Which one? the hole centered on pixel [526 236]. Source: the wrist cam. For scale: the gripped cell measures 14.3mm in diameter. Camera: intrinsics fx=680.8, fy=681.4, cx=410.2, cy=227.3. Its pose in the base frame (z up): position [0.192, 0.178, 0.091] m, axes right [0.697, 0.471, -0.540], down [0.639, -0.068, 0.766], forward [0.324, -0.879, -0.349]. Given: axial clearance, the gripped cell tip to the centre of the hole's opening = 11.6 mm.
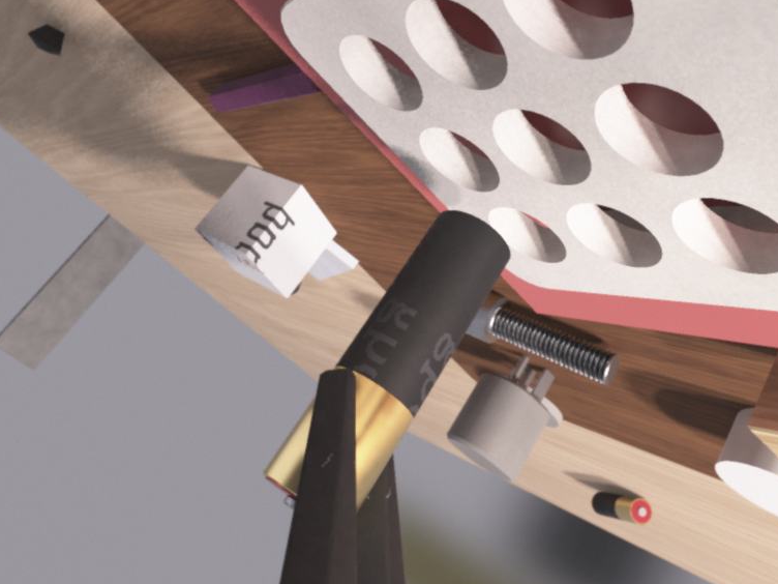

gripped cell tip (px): [474, 236]
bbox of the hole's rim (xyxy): [489, 207, 566, 263]
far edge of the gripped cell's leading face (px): [465, 252]
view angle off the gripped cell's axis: 63°
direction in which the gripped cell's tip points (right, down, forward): [0.52, -0.75, 0.41]
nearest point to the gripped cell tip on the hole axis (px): [496, 283]
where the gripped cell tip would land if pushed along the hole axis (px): [507, 185]
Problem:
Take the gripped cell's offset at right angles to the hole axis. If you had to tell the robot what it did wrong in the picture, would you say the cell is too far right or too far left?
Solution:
I'd say it's too far left.
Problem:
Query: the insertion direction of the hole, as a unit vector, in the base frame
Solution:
[0.00, 0.00, -1.00]
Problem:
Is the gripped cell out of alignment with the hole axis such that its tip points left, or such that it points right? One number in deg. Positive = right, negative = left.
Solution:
-1
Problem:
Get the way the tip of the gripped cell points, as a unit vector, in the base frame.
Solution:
[0.02, -0.07, -1.00]
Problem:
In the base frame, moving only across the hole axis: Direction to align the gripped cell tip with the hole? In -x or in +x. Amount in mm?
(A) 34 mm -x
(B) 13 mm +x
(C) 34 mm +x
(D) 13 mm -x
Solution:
B
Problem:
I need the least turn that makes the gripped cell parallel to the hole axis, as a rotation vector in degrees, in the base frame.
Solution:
[4, 1, 0]
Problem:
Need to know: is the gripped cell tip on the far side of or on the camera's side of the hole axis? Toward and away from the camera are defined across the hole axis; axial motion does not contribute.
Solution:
camera's side
